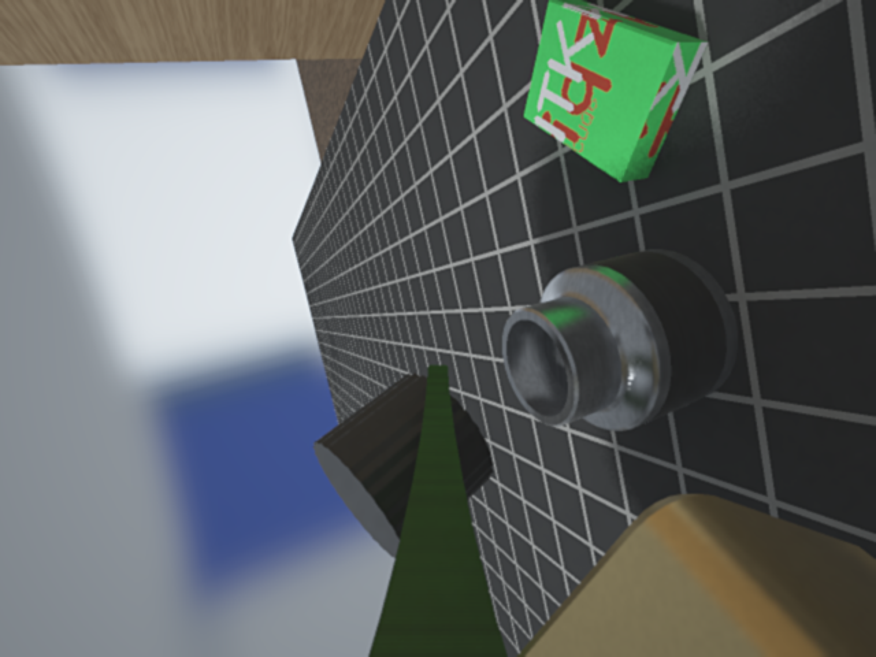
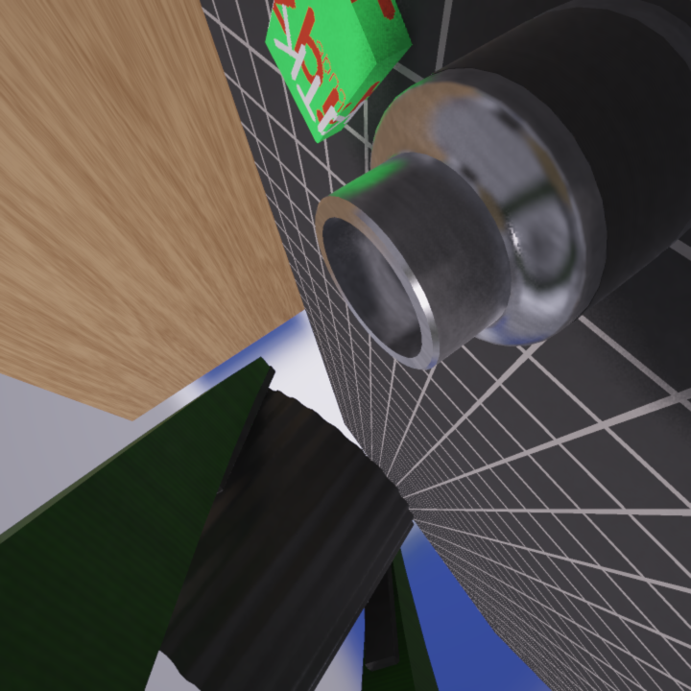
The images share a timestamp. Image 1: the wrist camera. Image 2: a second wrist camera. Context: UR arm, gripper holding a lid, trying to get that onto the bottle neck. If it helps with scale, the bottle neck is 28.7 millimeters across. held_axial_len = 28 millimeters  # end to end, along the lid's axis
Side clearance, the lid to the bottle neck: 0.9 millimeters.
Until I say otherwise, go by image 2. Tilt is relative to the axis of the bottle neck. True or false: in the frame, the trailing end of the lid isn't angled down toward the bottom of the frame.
False
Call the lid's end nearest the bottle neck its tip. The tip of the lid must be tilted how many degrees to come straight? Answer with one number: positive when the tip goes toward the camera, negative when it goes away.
+17°
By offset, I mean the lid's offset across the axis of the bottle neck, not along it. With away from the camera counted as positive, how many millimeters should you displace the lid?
-13.9 mm
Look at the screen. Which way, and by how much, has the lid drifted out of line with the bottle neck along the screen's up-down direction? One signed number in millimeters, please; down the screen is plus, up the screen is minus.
+17.8 mm
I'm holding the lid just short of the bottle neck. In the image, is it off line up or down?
down
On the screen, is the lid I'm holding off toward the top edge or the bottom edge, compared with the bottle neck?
bottom
